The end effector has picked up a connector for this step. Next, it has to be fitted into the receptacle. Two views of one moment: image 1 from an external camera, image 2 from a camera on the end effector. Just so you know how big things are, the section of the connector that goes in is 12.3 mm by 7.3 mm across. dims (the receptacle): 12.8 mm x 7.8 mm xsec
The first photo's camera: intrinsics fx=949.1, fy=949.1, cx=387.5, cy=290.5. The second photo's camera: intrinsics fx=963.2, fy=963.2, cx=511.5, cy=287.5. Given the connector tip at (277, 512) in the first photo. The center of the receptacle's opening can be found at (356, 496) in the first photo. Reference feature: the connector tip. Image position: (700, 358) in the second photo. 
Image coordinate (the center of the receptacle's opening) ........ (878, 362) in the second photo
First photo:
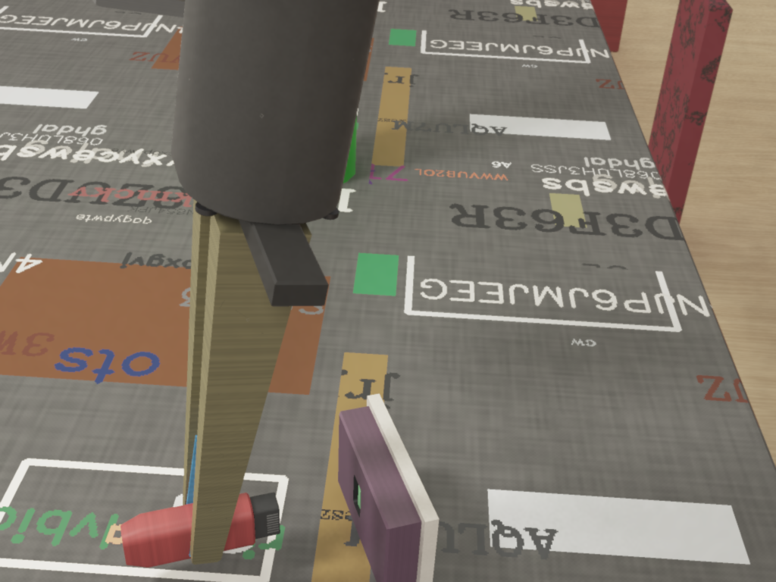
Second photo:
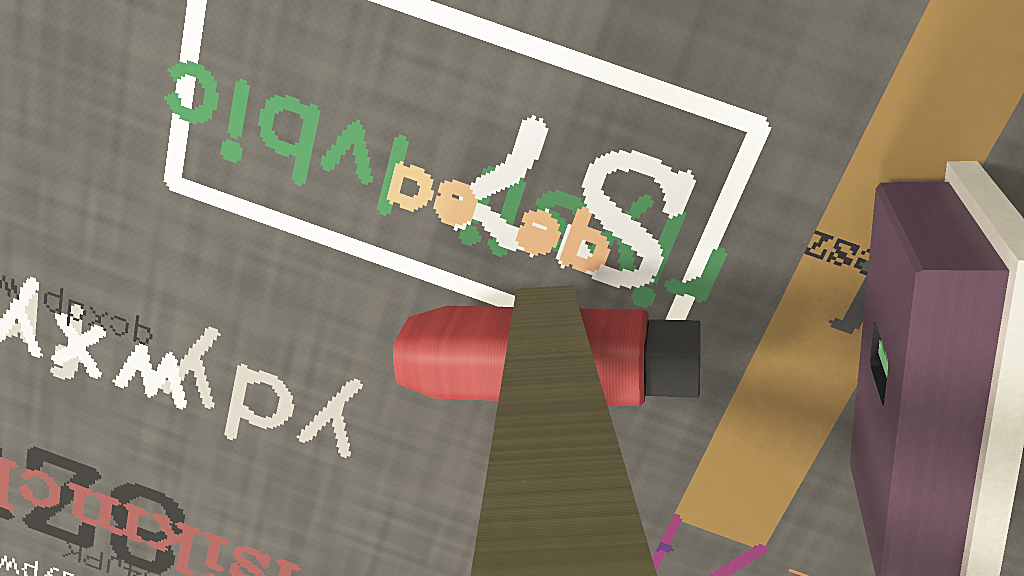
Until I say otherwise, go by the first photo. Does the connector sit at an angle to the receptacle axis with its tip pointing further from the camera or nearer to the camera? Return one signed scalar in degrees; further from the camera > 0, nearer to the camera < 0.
0
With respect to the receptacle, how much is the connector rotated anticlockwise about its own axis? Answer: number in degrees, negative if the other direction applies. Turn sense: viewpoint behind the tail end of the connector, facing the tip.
0
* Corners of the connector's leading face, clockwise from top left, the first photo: (274, 490), (279, 507), (280, 535), (275, 517)
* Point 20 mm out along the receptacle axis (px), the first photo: (295, 509)
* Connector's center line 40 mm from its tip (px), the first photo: (145, 540)
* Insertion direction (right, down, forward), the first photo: [0.95, -0.14, 0.28]
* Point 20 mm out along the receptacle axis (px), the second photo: (737, 359)
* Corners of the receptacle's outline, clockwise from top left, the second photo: (874, 318), (888, 360), (883, 409), (869, 363)
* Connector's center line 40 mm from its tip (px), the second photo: (442, 350)
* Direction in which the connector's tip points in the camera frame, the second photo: [0.98, 0.02, -0.19]
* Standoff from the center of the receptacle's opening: 26 mm
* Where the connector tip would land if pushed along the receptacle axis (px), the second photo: (878, 362)
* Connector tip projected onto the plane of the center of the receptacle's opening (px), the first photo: (356, 496)
